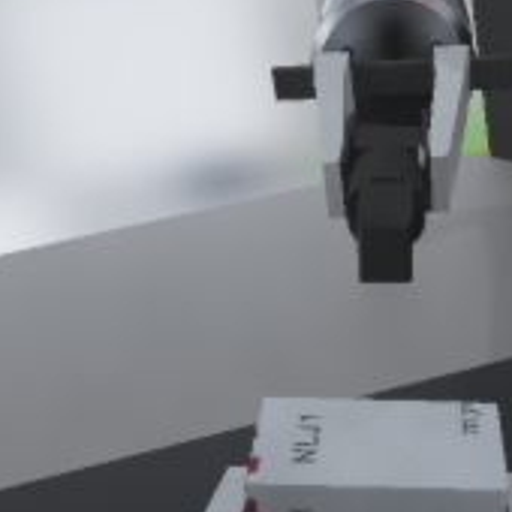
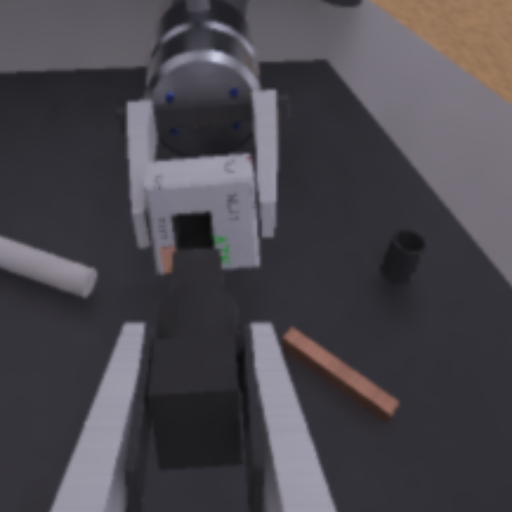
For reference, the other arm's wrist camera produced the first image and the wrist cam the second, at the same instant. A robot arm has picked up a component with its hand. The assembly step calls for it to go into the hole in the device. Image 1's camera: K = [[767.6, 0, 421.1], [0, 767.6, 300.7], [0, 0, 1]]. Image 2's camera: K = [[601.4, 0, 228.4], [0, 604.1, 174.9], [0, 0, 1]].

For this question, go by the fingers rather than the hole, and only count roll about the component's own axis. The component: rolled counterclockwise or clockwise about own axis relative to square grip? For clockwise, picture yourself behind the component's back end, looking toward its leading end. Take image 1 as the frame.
counterclockwise

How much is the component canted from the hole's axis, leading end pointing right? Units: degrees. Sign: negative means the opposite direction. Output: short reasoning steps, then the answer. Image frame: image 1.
Leading end at (384, 255)
50 mm back along its center line: (388, 169)
If it were straight, that would be at (389, 169)
The difference has a component of 1.1 px left
At about 3.43 px/mm, that's 1.1 / 3.43 = 0.3 mm
Its back end leans asin(0.3 / 50) = 0° that way
=> 0

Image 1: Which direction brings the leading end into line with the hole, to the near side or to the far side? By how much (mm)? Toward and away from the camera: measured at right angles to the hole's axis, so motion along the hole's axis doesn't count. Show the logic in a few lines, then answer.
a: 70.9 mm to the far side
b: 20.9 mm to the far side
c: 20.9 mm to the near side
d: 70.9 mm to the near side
Image 1: leading end at (384, 255), hole at (400, 485)
Image 2: leading end at (199, 271), hole at (193, 236)
Let g be the gap along the axis, d the offset away from image 1's camera, and s the offset to the right in image 1
s ≈ -4.9 mm
In image 1 it looks 53.1 mm out along the axis: 0.73 g - 0.68 d - 0.01 s = 53.1
In image 2 it looks 10.0 mm out along the axis: 0.53 g + 0.84 d + 0.12 s = 10.0
Solving: g = 53.2 mm, d = -20.9 mm
=> b

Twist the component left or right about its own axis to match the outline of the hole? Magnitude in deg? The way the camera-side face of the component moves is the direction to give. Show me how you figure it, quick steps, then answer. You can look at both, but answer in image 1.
Across its leading end, its midline runs from (361, 255) to (407, 255)
Matched to the hole, that would run from (361, 254) to (407, 256)
So it's rolled about 2° left
=> right, 2 degrees
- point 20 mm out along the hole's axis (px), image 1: (401, 416)
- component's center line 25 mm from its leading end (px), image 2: (198, 329)
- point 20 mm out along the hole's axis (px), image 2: (192, 266)
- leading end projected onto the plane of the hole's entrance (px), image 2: (201, 187)
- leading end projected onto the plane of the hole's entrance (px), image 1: (376, 403)

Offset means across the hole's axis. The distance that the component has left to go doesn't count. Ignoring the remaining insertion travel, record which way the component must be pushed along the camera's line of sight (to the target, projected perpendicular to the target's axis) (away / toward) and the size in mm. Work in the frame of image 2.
Away, 21.2 mm

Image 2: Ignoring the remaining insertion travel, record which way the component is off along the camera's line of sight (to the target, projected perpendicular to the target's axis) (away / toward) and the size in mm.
Toward, 21.2 mm
